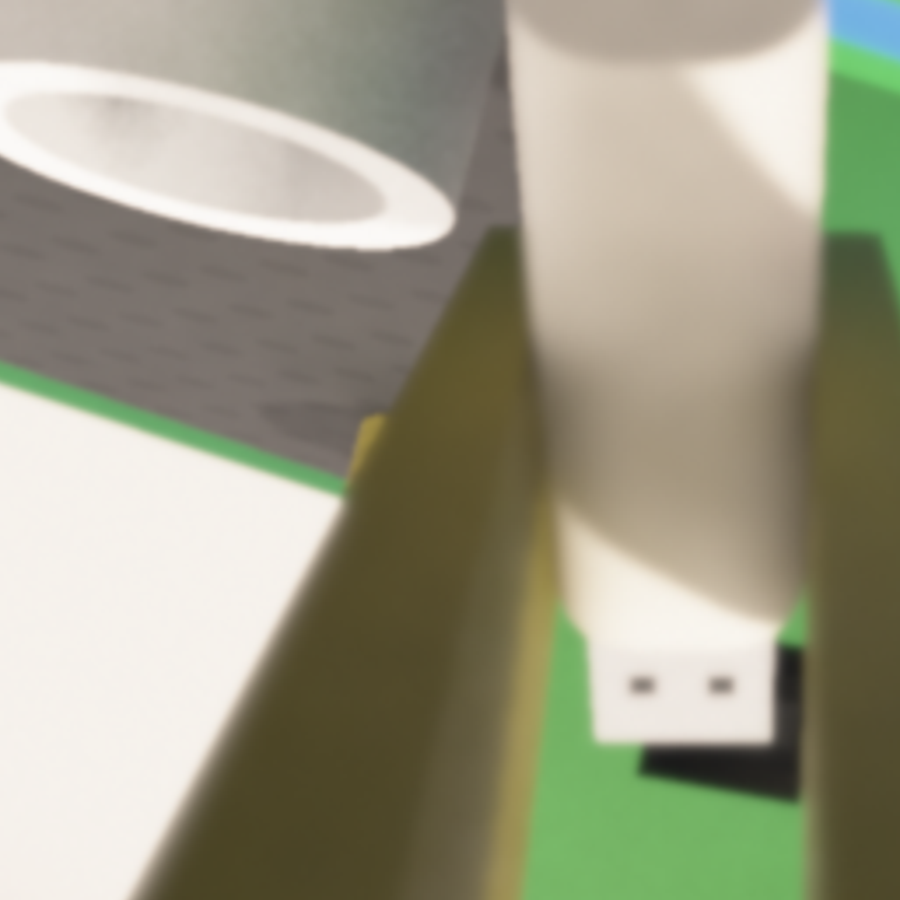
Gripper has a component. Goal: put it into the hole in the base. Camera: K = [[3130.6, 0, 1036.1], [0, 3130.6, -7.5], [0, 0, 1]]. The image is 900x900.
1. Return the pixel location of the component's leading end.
(686, 672)
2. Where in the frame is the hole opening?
(733, 713)
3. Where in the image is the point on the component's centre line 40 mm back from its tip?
(674, 167)
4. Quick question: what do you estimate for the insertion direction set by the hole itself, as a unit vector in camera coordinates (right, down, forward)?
[0.07, 0.36, 0.93]
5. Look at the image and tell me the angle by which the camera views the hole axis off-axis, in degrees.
13°
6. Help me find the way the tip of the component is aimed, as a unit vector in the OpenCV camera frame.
[-0.07, 0.64, 0.77]
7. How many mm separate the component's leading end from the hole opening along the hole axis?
Can't tell exactly from nearly end-on: probably 2 to 19 mm. A side view would settle it.
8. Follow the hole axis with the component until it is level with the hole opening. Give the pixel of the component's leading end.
(729, 711)
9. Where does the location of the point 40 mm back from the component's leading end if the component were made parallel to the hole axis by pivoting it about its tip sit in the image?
(487, 488)
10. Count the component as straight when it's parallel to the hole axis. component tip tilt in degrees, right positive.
-8
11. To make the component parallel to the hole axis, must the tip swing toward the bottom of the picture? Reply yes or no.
No
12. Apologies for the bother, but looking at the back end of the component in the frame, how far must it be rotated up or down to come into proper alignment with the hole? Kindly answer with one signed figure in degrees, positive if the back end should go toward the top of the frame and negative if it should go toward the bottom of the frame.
-18°
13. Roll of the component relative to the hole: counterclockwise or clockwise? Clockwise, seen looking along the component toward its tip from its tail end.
Counterclockwise
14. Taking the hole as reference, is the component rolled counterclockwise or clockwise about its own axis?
Counterclockwise
